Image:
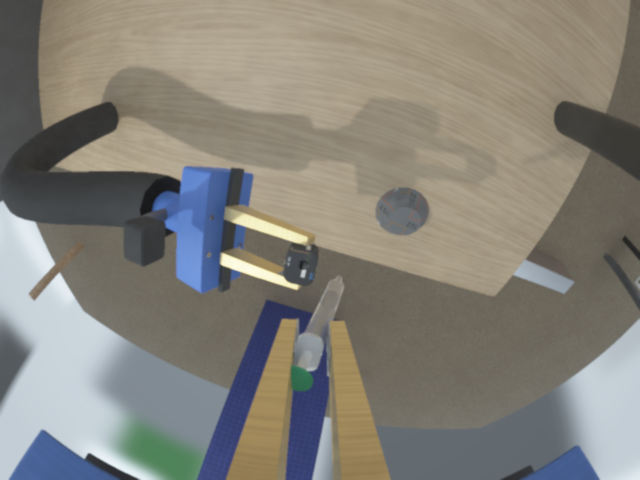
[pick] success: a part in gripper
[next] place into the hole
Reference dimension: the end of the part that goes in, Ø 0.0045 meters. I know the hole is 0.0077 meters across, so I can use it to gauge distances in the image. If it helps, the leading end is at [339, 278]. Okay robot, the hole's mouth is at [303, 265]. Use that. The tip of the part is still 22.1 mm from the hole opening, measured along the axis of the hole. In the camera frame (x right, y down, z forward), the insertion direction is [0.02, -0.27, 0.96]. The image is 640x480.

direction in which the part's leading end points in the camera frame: [0.23, -0.26, 0.94]
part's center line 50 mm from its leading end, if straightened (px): [344, 321]
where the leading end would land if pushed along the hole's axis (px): [337, 265]
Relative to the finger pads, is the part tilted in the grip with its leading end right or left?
right
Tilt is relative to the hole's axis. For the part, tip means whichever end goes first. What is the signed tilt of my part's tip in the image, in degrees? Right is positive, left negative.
12°
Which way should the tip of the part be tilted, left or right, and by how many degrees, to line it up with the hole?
Left, 12 degrees
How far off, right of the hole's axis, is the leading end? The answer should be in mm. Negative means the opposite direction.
24.9
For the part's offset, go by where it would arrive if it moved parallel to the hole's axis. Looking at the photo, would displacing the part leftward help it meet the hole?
Yes
